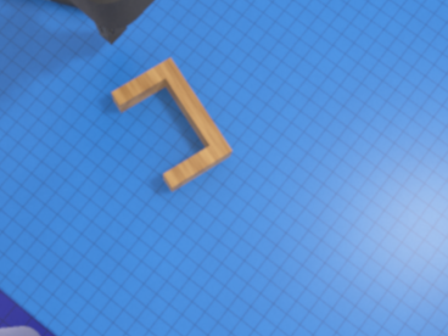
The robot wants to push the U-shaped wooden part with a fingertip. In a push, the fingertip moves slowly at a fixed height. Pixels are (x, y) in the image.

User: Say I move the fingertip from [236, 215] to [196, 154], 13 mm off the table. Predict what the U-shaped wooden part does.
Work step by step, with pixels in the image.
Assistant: In the image, it goes mostly up.
The center of mass is at [179, 119].
The push's line passes through the center of mass.
Pushing up, through the center of mass, slides it with almost no turn.
Answer: It slides along with almost no turn.
